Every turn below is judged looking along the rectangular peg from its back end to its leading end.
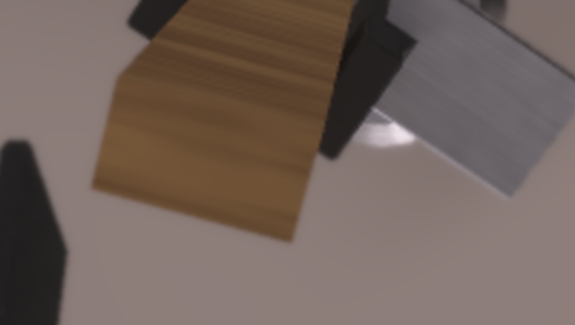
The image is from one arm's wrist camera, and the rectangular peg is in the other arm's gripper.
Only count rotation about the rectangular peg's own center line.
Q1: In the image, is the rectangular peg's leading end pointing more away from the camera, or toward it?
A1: toward
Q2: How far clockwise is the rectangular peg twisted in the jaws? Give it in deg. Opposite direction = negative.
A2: +19
